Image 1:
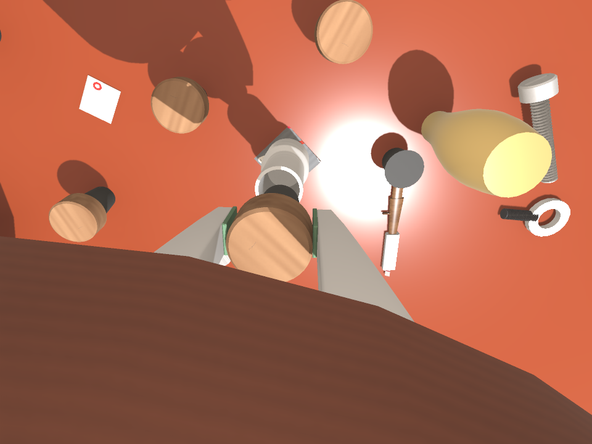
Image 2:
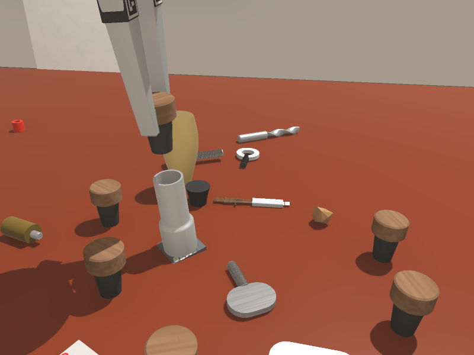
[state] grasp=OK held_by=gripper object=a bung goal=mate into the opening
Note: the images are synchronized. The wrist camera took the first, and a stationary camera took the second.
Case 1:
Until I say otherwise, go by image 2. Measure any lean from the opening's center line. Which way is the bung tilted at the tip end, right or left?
Left
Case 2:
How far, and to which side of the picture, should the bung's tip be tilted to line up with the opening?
2° to the right
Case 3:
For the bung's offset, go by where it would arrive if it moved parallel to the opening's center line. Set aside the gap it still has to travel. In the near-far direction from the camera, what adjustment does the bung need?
Move it nearer the camera.
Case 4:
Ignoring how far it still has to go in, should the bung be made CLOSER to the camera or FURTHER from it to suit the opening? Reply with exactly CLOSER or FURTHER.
CLOSER
